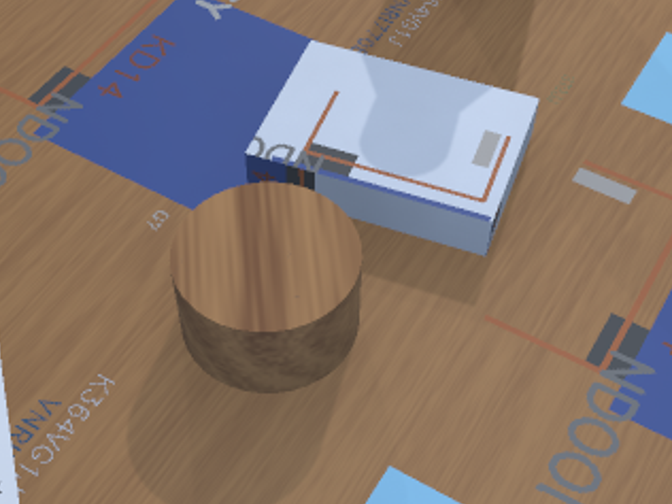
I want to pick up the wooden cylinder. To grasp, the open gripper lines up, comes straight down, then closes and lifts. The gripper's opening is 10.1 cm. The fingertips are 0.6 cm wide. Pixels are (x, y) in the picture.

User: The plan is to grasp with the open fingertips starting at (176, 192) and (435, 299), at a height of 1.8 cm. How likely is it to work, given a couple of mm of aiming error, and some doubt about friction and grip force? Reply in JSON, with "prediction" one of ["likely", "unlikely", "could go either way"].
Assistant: {"prediction": "could go either way"}
